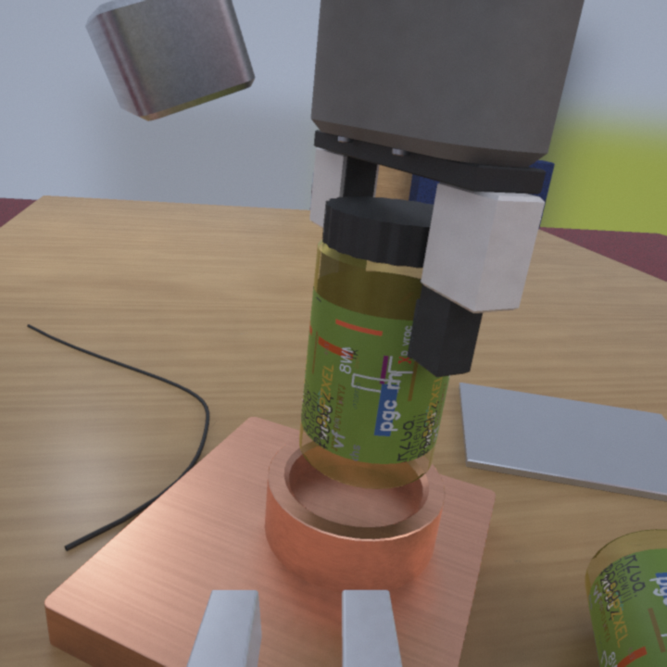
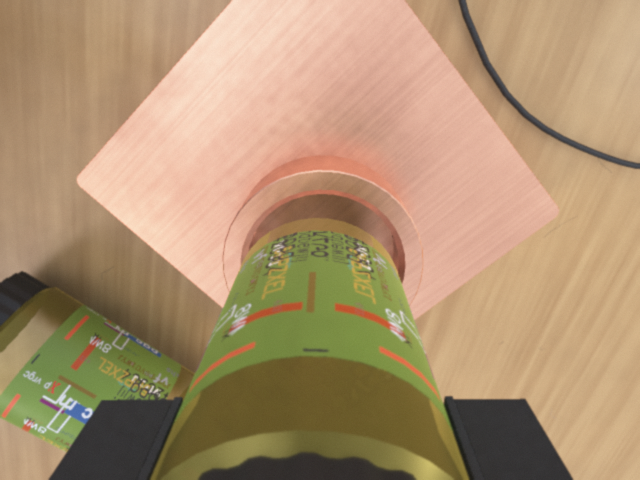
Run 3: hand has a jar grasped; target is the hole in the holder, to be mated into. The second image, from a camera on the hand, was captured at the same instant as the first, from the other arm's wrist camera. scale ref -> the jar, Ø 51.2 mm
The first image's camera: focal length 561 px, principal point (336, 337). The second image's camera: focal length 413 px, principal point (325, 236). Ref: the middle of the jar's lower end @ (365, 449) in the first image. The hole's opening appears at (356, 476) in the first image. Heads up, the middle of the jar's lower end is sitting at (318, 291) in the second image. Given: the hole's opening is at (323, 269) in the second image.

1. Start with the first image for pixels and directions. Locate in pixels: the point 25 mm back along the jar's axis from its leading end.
(373, 392)
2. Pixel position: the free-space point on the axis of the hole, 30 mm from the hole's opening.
(365, 409)
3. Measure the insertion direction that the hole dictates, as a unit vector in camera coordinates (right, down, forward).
[-0.10, 0.92, 0.39]
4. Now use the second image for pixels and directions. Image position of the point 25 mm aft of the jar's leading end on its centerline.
(316, 339)
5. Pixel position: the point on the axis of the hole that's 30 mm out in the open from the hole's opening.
(322, 317)
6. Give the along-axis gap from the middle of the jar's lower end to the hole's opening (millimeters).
13.0
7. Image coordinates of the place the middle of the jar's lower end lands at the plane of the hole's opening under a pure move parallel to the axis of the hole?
(319, 272)
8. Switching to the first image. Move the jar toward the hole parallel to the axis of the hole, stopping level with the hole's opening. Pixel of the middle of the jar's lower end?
(361, 477)
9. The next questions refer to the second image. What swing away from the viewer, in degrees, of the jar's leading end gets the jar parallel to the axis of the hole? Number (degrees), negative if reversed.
0
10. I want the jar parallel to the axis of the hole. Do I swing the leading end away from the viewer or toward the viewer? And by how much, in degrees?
0°
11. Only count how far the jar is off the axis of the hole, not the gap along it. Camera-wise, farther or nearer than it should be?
Farther
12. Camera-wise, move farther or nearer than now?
Nearer
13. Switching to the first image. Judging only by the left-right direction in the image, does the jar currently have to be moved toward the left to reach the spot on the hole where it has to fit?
Yes
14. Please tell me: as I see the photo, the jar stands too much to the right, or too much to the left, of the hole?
Too much to the right
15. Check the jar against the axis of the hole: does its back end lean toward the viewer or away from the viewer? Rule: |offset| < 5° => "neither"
neither
